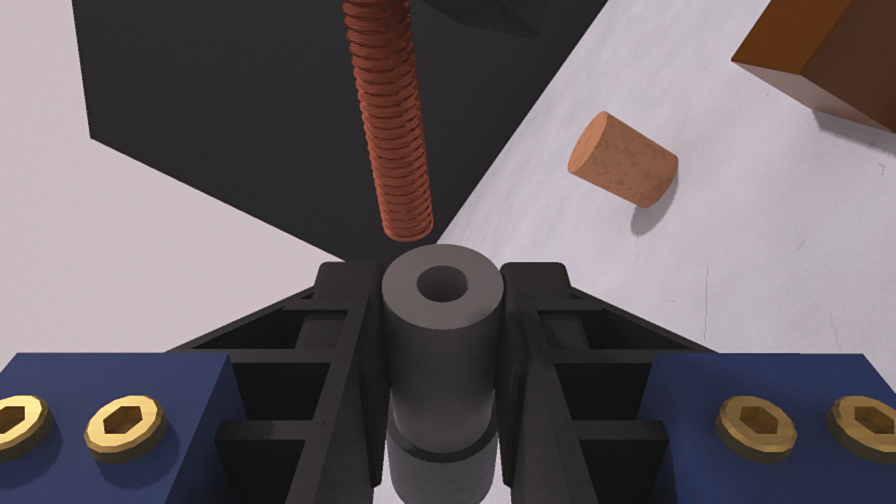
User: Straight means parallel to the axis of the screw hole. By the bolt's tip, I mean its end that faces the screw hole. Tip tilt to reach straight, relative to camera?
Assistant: 4° toward the camera.
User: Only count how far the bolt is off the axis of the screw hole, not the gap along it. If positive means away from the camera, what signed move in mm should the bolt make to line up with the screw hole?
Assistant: -3.8 mm
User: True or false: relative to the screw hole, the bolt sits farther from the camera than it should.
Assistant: True
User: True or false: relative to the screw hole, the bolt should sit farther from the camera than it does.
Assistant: False
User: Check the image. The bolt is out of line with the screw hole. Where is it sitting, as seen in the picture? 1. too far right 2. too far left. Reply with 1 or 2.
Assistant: 2
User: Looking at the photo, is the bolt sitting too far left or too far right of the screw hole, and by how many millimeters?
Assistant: Too far left, 3.9 mm
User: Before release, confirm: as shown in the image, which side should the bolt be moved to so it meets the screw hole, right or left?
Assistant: Right
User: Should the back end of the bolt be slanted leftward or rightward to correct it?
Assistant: It should be slanted rightward.
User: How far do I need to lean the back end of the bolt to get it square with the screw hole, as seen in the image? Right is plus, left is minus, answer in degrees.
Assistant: 4°
